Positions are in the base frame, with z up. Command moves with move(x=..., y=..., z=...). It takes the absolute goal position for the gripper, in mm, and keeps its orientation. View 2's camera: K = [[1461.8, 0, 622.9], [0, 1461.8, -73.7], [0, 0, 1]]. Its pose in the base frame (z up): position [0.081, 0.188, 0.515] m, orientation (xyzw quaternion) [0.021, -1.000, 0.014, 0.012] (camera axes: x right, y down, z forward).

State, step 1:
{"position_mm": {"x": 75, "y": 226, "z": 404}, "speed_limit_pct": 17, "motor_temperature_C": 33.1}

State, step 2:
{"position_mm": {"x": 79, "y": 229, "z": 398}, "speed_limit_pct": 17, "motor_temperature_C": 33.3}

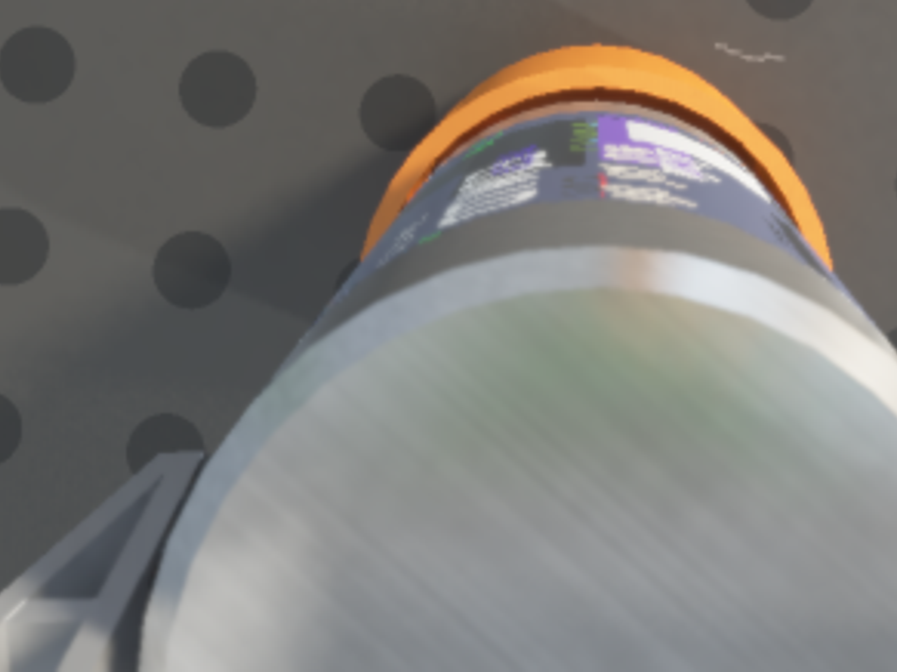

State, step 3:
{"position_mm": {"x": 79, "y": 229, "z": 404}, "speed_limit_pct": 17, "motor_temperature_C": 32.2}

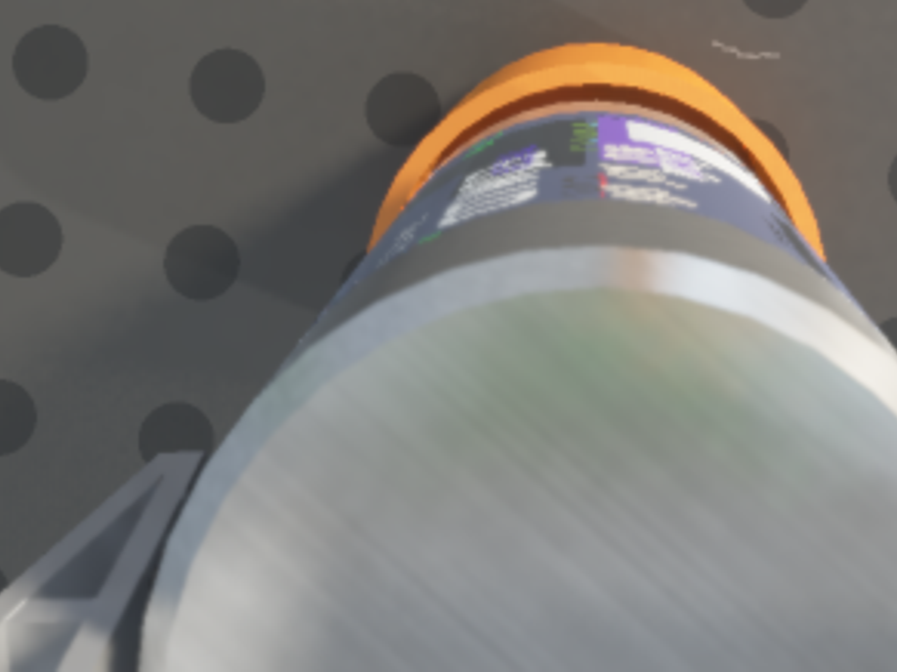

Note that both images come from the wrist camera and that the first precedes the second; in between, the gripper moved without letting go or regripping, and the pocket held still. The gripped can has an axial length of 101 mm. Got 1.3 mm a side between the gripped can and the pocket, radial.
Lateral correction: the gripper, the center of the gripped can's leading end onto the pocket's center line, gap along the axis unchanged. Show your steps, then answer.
Now at {"x": 79, "y": 229, "z": 404}
Move by {"x": -1, "y": 0, "z": 0}
x: 79 - 1 = 78
y: 229 + 0 = 229
z: 404 + 0 = 404
Answer: move(x=78, y=229, z=404)
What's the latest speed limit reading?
17%
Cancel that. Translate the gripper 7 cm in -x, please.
move(x=9, y=229, z=404)
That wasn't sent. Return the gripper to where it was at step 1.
move(x=75, y=226, z=404)
